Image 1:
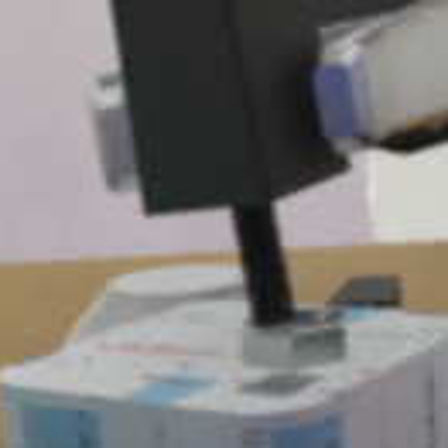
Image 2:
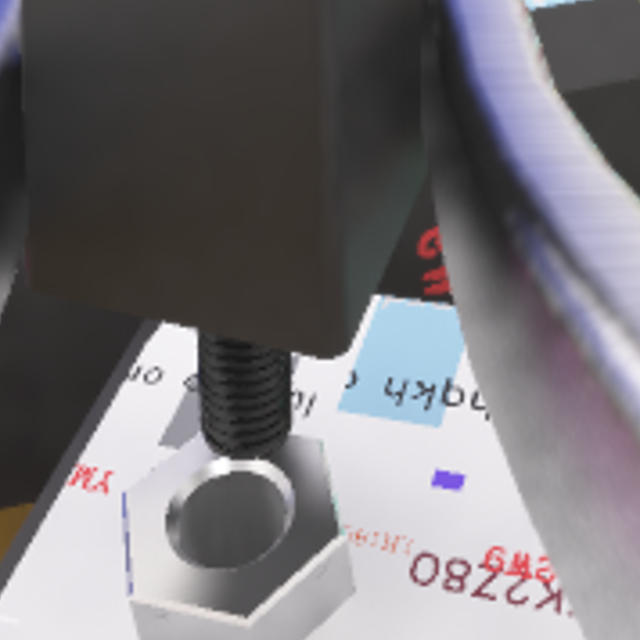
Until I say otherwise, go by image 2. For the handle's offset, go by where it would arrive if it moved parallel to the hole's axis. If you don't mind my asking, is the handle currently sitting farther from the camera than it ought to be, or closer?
farther
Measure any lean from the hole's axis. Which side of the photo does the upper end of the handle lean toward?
The right.
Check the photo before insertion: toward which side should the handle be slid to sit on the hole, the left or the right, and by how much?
The left, 3 mm
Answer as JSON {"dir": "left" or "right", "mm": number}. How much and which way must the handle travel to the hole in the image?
{"dir": "left", "mm": 3}
